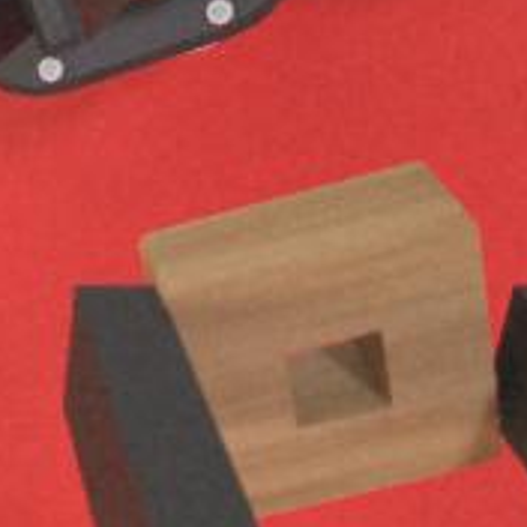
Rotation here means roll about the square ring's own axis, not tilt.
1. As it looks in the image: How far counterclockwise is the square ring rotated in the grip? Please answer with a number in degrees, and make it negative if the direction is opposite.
17.6
